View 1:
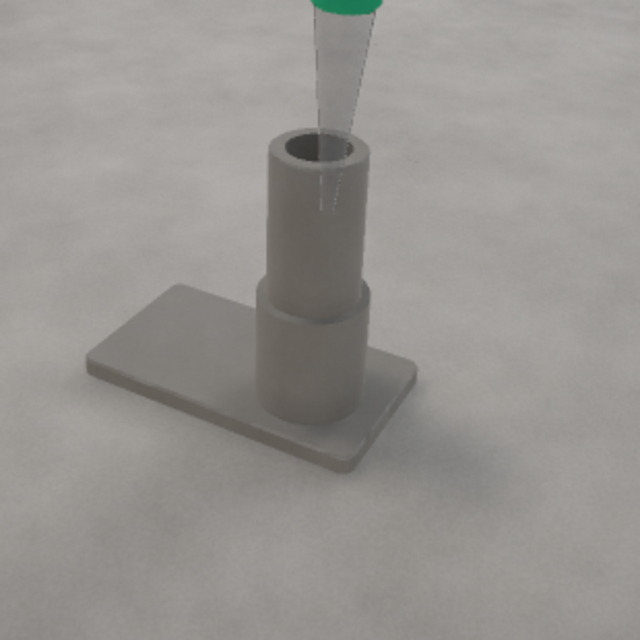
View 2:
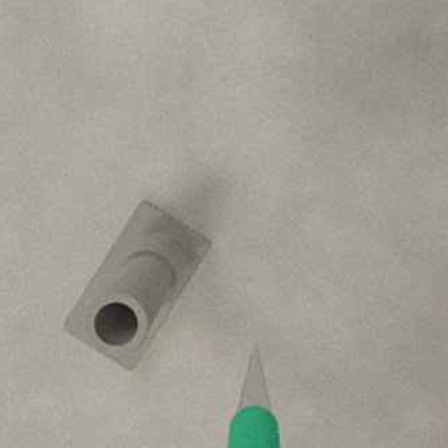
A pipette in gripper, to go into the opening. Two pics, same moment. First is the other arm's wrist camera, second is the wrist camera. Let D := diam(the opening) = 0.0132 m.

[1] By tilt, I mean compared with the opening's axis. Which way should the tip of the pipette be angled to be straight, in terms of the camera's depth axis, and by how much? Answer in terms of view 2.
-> Toward the camera, 2°

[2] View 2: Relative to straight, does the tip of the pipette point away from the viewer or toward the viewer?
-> away

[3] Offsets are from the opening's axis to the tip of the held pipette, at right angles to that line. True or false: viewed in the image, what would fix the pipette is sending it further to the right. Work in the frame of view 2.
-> False

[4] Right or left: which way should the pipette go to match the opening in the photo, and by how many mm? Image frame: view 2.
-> Left, 40.1 mm
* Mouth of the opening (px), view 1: (319, 147)
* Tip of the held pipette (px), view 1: (327, 212)
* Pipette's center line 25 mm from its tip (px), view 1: (341, 51)
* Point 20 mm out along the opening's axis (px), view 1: (323, 46)
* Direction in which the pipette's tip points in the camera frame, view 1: [-0.08, 0.90, 0.42]
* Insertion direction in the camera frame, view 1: [-0.04, 0.90, 0.43]
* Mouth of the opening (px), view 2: (116, 324)
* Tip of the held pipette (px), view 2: (255, 347)
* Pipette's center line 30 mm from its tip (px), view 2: (254, 422)
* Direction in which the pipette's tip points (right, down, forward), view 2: [0.01, 0.02, 1.00]
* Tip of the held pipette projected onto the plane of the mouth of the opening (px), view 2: (255, 332)
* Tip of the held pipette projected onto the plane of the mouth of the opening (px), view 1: (325, 261)
